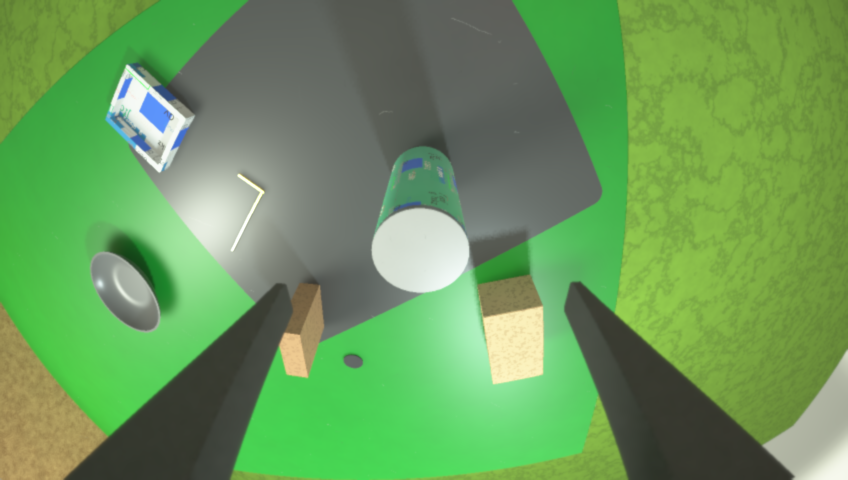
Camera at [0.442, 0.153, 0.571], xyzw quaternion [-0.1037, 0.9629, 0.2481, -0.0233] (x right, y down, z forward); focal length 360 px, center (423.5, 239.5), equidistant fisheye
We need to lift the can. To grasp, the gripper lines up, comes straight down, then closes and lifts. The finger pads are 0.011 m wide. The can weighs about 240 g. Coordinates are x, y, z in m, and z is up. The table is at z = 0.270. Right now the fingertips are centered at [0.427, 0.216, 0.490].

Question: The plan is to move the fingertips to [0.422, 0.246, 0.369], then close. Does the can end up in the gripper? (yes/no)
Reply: yes

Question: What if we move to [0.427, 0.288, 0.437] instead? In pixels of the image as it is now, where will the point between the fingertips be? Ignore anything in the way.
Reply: [397, 341]

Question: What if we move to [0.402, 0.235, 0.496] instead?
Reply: [494, 366]

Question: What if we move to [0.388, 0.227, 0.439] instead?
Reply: [510, 261]

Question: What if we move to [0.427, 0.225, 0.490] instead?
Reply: [424, 322]
